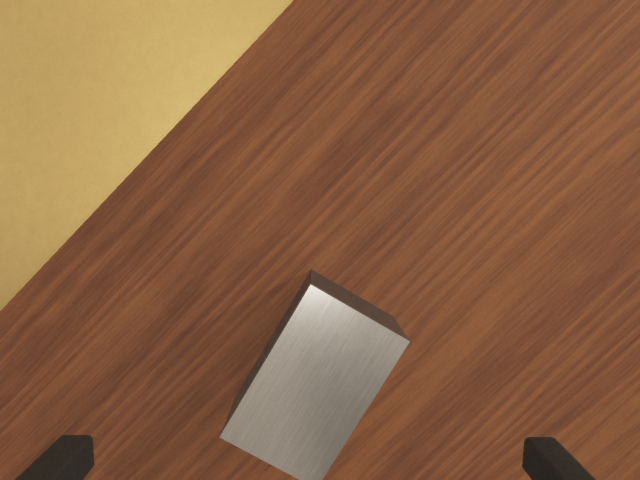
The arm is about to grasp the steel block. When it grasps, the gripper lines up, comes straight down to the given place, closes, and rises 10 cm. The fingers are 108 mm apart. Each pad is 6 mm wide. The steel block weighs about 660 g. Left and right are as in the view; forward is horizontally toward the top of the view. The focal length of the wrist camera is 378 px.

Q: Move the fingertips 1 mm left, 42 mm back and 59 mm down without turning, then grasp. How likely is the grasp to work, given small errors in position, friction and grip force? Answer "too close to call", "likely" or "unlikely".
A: unlikely
